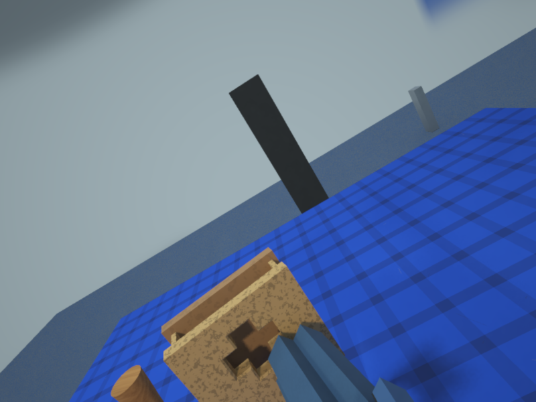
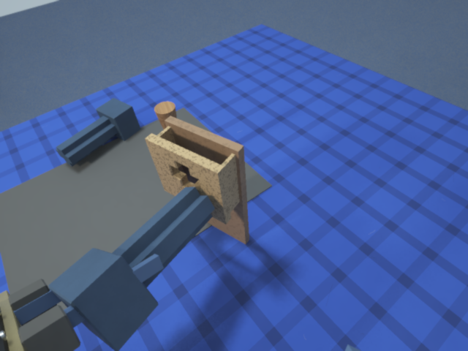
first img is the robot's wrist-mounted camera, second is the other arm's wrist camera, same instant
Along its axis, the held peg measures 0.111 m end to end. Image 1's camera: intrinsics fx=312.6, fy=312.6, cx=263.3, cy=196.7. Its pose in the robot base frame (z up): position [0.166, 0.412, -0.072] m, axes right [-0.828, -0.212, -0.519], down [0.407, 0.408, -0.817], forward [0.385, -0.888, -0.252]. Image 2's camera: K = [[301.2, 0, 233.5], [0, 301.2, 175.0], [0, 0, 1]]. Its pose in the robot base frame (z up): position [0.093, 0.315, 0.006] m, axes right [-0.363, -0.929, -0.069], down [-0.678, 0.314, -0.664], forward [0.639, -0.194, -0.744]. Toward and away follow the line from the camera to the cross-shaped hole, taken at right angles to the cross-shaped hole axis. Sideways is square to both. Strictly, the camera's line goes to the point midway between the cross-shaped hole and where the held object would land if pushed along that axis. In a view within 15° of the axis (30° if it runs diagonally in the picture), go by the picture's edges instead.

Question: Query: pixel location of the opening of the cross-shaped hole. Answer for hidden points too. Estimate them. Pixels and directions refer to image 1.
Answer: [255, 349]
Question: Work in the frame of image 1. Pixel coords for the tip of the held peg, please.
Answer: [299, 356]
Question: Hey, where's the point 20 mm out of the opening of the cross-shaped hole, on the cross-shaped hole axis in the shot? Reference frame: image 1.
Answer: [267, 375]
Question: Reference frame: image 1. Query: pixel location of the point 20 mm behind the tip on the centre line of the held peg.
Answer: [314, 378]
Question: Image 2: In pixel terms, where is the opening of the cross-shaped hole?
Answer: [184, 177]
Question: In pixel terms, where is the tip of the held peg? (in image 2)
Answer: [199, 202]
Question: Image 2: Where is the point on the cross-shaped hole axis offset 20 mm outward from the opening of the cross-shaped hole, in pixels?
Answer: [168, 194]
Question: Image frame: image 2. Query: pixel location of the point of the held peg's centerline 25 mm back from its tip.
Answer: [178, 222]
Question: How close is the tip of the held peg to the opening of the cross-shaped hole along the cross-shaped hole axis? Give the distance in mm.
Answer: 5.2 mm
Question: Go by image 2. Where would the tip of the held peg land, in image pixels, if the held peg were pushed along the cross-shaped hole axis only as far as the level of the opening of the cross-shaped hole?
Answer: [202, 197]
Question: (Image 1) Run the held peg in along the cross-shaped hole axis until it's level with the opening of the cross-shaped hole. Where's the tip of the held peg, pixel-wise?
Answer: [295, 350]
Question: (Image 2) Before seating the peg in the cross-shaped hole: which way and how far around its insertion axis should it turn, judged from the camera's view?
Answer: clockwise 31°
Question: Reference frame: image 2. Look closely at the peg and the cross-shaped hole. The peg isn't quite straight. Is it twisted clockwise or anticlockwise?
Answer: anticlockwise
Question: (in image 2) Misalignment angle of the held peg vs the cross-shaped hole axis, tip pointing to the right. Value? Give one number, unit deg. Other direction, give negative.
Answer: 3
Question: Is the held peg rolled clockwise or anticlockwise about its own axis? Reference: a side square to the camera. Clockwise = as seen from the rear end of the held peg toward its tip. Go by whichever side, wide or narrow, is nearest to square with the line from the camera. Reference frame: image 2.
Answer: Clockwise
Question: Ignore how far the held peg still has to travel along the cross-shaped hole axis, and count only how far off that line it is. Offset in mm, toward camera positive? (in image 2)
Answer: -4.0 mm
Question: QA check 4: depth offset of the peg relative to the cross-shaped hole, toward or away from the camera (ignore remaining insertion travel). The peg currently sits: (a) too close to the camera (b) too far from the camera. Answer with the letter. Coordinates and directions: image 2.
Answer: b
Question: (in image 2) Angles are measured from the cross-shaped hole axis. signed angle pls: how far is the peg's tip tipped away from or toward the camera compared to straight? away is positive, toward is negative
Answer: +6°
